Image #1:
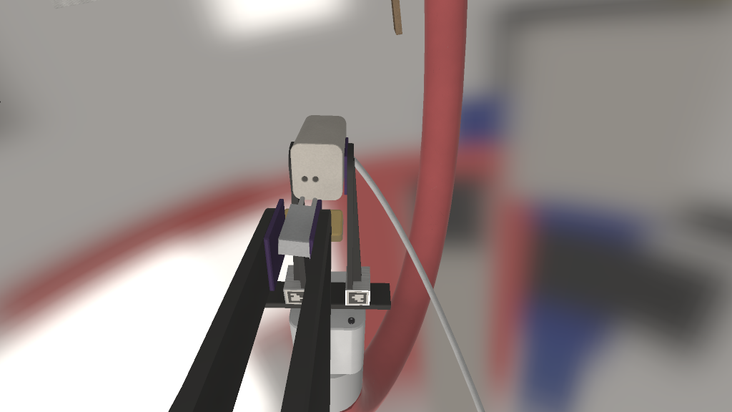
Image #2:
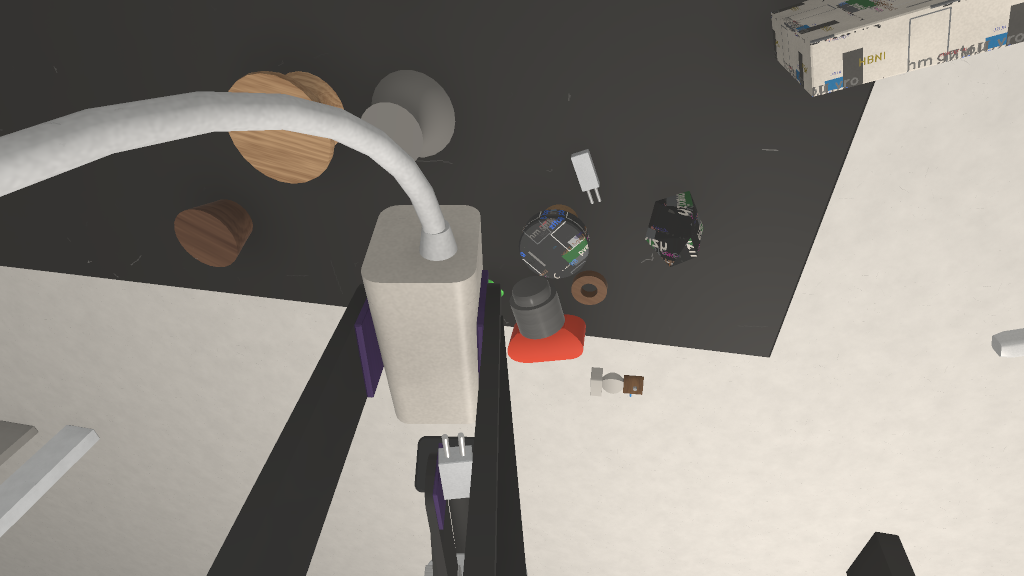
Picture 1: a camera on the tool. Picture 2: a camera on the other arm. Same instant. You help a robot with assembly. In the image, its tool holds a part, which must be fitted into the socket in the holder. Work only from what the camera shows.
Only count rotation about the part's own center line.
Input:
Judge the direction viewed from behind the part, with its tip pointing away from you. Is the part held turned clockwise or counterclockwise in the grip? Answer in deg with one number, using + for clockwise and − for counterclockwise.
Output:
6

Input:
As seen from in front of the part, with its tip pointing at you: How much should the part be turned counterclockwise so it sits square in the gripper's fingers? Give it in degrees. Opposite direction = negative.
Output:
-6
